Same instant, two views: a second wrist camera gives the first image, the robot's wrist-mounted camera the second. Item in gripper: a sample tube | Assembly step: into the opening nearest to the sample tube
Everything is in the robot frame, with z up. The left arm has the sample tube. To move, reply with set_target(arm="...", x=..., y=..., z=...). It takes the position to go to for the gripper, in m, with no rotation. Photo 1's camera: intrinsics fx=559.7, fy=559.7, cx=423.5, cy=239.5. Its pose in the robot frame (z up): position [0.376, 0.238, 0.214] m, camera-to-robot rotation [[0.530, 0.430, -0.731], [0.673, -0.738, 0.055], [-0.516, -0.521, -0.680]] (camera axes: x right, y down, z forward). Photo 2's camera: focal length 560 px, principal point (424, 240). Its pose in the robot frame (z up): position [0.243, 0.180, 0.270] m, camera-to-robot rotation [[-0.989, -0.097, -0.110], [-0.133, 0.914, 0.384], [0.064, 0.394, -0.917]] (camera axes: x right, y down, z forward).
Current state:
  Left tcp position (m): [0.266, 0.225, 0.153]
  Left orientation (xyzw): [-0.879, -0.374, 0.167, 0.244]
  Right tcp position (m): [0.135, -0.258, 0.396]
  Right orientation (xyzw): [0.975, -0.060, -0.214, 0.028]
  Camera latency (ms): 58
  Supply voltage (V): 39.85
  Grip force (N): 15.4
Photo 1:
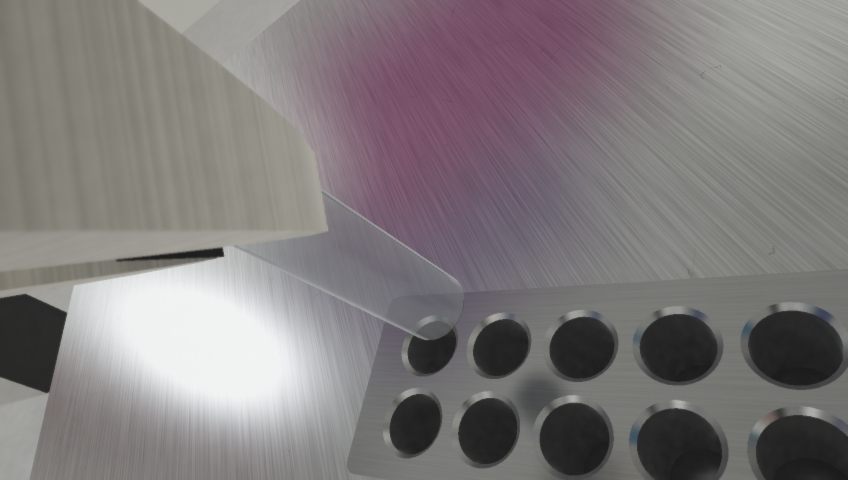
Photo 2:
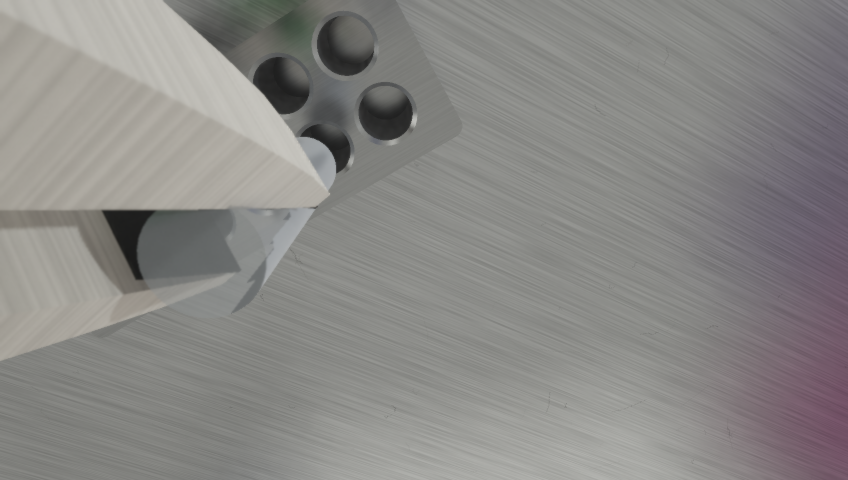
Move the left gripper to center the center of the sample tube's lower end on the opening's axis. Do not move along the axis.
set_target(arm="left", x=0.264, y=0.229, z=0.153)

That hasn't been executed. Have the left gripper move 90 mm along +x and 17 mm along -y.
set_target(arm="left", x=0.356, y=0.208, z=0.153)
